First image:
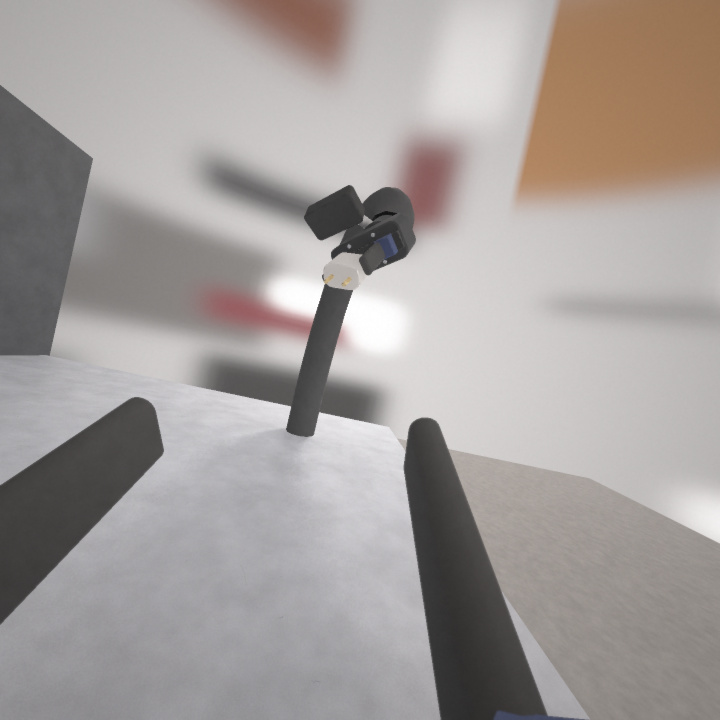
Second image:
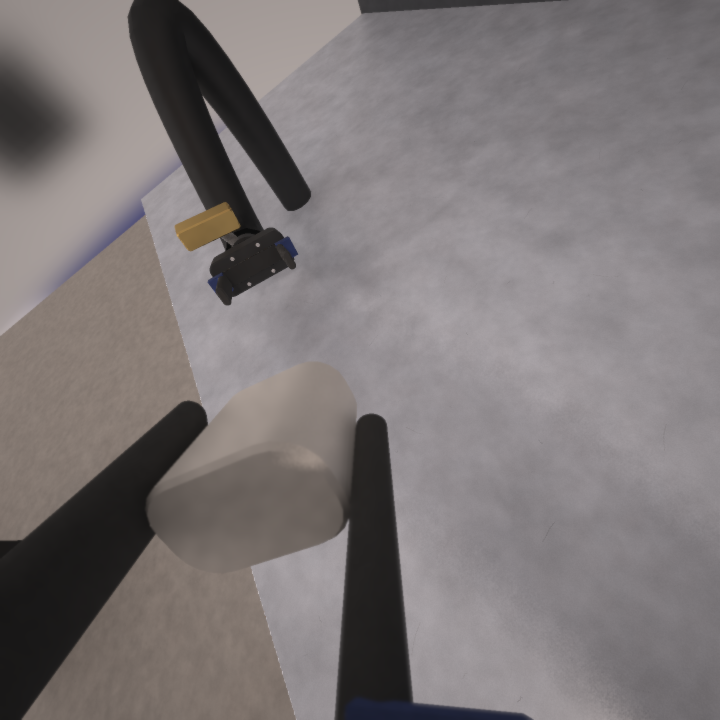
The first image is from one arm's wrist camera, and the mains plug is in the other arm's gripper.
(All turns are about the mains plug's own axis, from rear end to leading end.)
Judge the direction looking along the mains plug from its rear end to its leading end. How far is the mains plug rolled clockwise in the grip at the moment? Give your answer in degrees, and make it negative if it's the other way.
-29.4

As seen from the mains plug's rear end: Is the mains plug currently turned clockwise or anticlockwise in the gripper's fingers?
anticlockwise
